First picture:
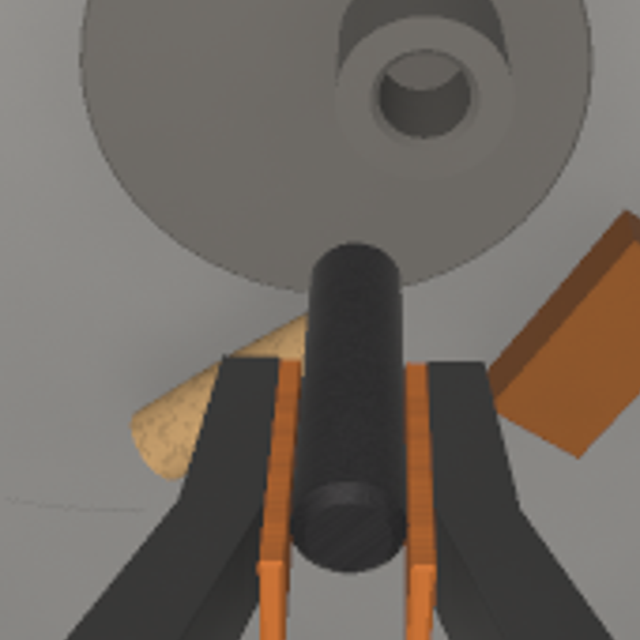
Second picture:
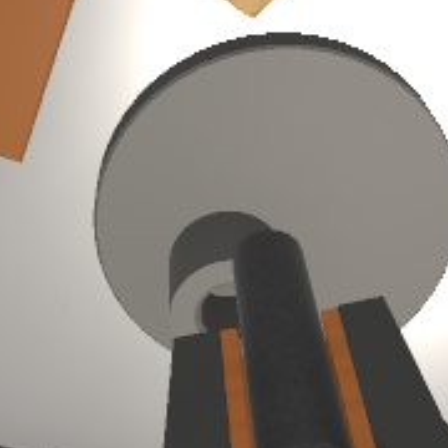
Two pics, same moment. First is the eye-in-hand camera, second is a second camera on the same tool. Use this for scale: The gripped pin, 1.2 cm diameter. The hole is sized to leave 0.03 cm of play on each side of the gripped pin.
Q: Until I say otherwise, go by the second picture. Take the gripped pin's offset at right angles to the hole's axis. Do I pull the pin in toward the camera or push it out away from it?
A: Push it out away from the camera, 20 mm.
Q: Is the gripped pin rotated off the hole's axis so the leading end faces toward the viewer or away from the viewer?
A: Toward
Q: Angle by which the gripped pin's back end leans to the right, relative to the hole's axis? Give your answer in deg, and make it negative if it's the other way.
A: 0
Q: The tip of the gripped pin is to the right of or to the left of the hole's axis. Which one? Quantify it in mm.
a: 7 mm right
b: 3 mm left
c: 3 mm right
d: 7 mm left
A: a
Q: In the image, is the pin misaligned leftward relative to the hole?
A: No
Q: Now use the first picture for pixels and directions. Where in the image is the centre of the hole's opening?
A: [425, 100]
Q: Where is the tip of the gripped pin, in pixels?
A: [355, 278]
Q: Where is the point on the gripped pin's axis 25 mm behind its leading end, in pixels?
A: [353, 381]
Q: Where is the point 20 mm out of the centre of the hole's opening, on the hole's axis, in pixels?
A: [429, 168]
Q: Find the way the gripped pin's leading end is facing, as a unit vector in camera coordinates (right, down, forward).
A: [0.02, -0.46, 0.89]
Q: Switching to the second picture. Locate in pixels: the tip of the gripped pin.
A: [267, 256]
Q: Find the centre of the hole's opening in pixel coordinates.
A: [233, 315]
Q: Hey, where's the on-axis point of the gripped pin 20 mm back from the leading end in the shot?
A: [280, 325]
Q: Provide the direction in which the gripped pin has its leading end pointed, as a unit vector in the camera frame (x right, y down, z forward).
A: [0.00, -0.45, 0.89]
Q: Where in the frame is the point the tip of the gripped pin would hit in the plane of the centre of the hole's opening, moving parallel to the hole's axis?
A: [259, 217]
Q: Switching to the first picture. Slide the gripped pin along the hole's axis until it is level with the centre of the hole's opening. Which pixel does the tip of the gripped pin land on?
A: [357, 224]
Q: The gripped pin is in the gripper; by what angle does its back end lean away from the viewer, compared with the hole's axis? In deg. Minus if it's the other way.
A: -2
